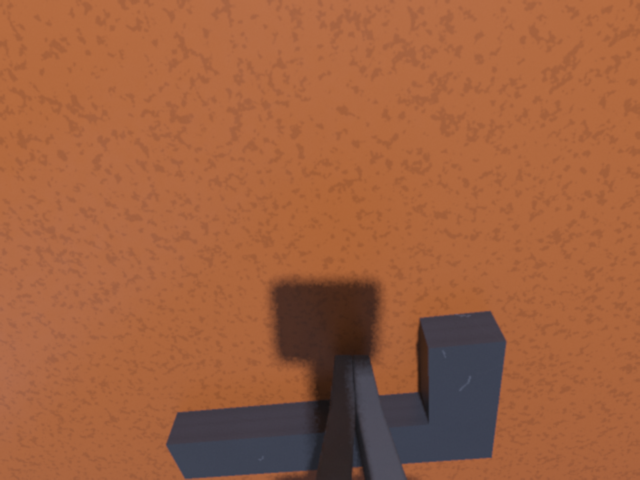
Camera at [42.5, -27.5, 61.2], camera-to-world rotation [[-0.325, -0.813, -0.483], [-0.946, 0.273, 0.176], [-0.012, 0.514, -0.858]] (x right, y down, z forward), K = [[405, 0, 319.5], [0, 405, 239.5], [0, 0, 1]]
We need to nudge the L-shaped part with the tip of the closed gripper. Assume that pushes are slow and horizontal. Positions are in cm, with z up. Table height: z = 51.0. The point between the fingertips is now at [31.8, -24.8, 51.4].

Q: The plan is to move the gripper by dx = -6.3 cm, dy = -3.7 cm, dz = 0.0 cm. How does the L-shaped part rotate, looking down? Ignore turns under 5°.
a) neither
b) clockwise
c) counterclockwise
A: b
